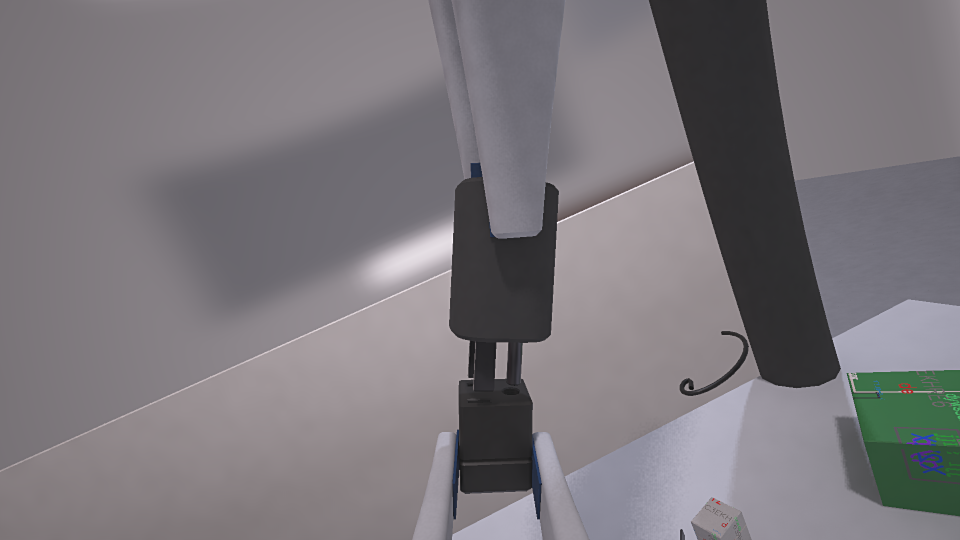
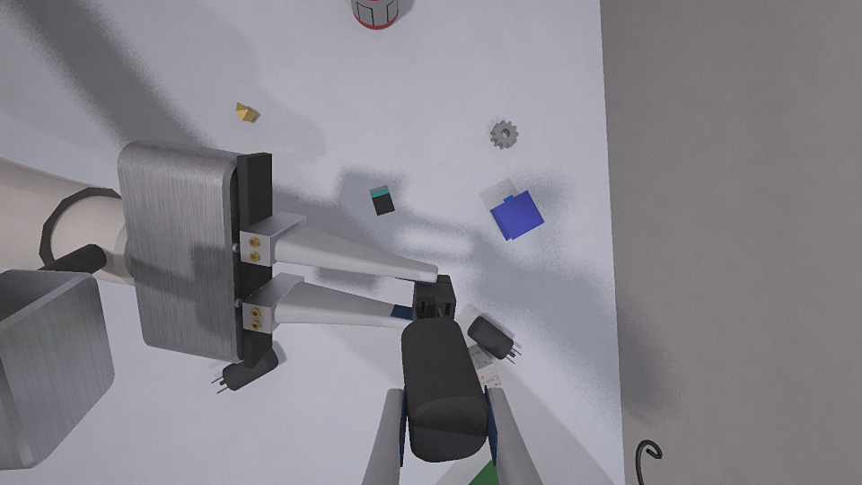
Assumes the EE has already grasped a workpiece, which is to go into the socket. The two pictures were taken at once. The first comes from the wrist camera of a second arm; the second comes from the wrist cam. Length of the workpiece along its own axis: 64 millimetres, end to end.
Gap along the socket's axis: 4.6 mm
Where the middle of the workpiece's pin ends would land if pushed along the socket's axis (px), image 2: (426,317)
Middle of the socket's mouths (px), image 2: (434,317)
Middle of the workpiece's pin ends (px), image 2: (426,322)
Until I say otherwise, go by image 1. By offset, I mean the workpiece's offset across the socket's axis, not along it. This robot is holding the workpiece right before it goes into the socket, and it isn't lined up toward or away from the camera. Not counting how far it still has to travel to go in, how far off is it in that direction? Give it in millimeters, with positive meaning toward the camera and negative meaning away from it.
+4.4 mm
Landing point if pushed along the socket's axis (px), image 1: (495,397)
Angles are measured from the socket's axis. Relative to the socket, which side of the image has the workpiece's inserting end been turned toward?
Left
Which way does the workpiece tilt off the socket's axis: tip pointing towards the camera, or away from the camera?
Towards
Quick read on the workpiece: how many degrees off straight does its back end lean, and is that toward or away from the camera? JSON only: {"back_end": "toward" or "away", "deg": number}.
{"back_end": "away", "deg": 5}
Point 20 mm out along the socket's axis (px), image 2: (437,340)
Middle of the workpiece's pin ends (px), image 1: (495,383)
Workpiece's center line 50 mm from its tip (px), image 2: (443,401)
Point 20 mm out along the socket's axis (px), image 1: (493,333)
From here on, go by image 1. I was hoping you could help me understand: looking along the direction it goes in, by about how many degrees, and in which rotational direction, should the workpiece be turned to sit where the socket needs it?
6° clockwise
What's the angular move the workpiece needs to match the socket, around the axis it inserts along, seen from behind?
6 degrees clockwise
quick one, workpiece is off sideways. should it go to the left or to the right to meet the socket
to the left
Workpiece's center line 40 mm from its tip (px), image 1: (501,260)
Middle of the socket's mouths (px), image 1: (493,391)
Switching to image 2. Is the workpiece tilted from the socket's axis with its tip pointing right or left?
Left
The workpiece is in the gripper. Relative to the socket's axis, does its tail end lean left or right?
Right
